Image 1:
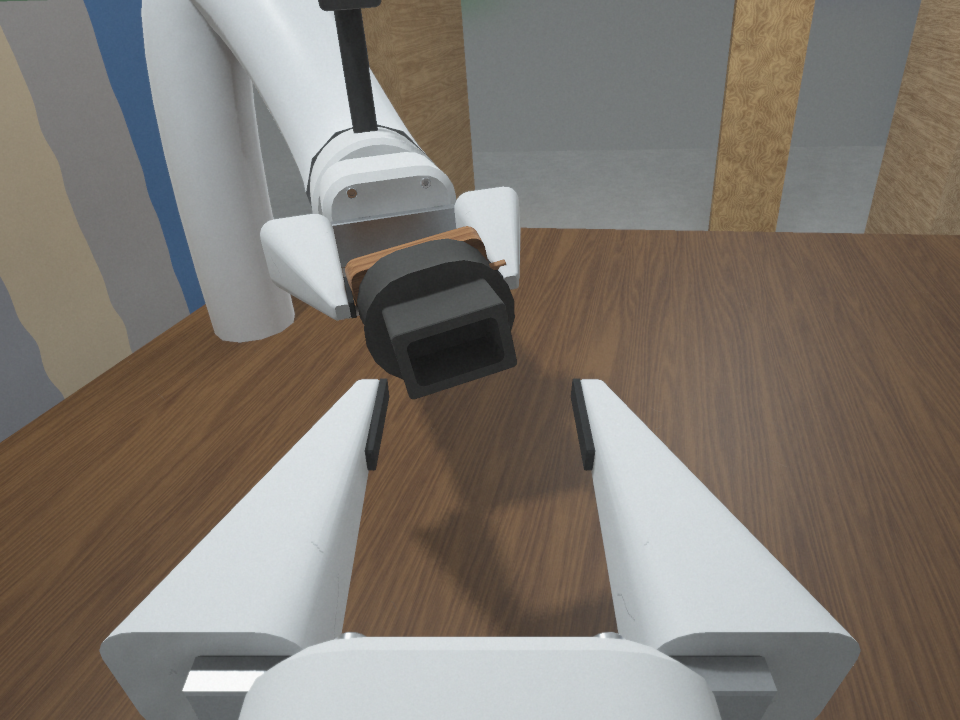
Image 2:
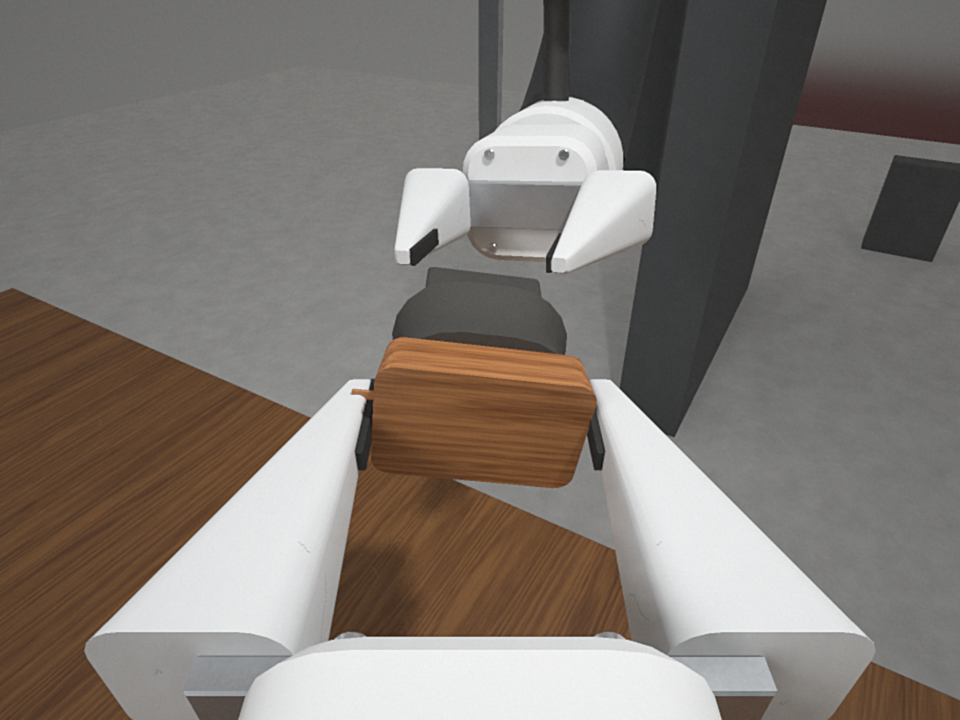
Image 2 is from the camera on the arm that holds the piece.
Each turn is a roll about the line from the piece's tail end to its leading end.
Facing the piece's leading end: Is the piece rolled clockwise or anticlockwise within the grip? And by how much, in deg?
Anticlockwise, 8°
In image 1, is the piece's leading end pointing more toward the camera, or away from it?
Toward
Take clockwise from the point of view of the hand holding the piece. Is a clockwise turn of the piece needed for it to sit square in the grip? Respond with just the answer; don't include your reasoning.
No
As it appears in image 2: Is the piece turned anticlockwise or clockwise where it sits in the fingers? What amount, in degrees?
Clockwise, 8°
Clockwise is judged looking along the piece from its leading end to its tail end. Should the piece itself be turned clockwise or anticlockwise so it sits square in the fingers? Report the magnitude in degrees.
Clockwise, 8°
